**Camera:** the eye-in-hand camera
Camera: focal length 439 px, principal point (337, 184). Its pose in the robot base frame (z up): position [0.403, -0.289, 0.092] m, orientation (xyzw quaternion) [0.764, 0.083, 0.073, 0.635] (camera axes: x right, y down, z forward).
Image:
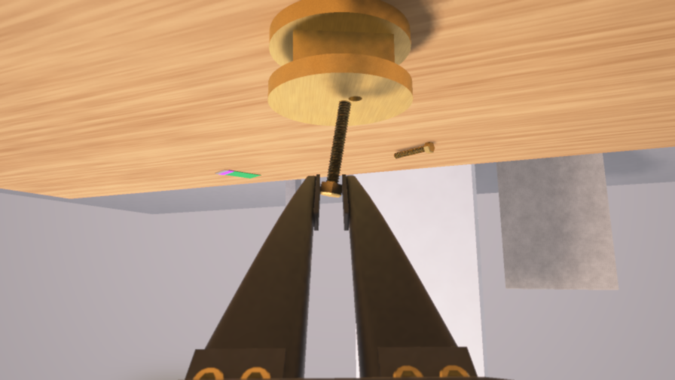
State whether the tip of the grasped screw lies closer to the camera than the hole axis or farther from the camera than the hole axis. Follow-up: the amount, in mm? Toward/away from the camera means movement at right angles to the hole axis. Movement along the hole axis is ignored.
2.6 mm closer
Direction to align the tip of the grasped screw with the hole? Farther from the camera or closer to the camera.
Farther
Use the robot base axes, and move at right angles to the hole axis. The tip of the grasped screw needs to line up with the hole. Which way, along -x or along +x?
+x
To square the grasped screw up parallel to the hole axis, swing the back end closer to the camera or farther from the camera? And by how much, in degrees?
2° closer
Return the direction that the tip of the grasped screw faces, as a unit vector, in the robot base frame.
[0.15, 0.08, -0.99]
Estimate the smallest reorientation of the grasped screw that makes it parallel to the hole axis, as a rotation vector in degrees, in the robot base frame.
[-5, 9, 0]
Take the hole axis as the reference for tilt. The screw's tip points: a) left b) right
b
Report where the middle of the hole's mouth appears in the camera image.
(355, 98)
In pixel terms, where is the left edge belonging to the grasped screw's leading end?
(338, 101)
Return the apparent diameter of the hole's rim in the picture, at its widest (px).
14
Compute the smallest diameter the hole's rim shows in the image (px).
5
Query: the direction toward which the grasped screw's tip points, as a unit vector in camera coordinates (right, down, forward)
[0.16, -0.98, 0.13]
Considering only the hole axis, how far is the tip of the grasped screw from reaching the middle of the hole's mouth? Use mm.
2.3 mm
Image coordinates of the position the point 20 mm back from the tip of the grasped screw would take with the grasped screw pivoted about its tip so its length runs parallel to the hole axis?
(345, 153)
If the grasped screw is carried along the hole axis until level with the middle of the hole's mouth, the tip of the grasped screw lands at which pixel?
(345, 96)
